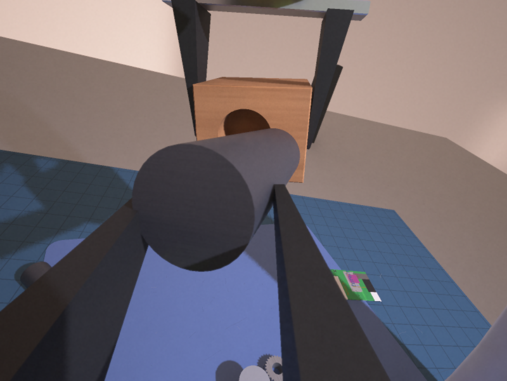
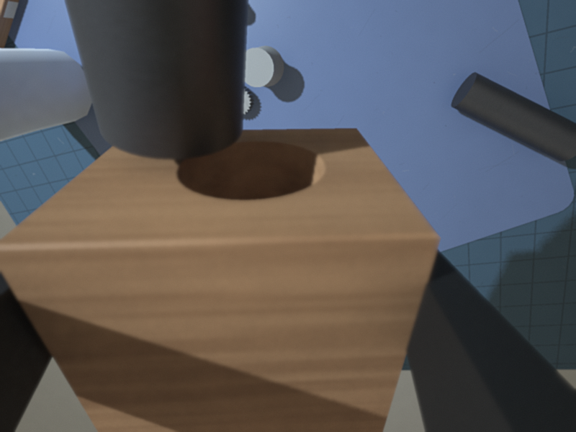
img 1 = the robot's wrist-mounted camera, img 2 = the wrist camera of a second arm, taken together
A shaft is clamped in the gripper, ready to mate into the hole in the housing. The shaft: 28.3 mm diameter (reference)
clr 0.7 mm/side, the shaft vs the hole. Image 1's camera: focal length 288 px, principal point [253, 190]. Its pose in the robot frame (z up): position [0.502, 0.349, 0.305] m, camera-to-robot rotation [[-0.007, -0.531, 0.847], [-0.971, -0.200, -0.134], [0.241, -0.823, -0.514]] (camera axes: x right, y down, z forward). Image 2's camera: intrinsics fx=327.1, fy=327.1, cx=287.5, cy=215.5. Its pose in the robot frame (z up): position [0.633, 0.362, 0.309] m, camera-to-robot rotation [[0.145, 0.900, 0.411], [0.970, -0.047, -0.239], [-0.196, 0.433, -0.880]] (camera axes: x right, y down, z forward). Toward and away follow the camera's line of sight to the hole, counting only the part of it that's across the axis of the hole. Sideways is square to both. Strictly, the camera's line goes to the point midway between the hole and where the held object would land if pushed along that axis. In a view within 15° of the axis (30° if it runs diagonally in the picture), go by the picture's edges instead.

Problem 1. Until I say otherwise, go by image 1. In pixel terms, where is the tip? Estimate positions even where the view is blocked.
[272, 155]
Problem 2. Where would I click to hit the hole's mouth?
[244, 136]
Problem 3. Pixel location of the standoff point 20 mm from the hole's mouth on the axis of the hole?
[238, 147]
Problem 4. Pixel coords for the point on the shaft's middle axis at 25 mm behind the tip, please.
[262, 162]
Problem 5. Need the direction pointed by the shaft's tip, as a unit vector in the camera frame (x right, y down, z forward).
[0.25, -0.24, 0.94]
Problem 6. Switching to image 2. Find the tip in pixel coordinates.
[175, 123]
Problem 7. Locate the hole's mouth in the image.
[252, 165]
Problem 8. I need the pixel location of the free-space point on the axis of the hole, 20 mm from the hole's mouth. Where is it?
[245, 56]
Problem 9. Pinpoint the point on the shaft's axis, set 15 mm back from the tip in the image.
[167, 45]
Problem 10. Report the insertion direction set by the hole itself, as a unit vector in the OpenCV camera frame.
[0.00, 0.85, 0.52]
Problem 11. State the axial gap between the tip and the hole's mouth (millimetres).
6.7
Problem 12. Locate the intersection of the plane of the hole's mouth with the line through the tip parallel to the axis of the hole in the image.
[180, 153]
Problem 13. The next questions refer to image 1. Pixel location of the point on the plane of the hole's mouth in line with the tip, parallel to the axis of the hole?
[273, 151]
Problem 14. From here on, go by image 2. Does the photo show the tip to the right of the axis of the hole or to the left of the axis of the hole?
Left
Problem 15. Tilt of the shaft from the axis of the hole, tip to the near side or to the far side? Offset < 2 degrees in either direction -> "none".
Far side
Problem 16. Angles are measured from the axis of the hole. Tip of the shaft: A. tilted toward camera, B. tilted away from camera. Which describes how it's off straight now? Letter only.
B
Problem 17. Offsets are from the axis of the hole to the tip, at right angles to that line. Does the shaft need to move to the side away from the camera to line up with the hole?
No
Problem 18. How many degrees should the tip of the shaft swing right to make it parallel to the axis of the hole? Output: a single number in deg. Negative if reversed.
+5
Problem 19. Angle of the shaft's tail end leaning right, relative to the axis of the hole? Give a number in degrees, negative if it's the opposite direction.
+5
